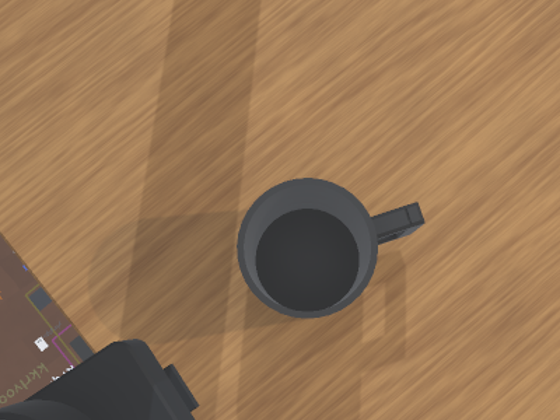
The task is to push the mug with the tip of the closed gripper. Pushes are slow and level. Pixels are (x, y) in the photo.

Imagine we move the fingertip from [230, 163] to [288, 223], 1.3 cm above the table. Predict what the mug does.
It slides along with almost no turn.
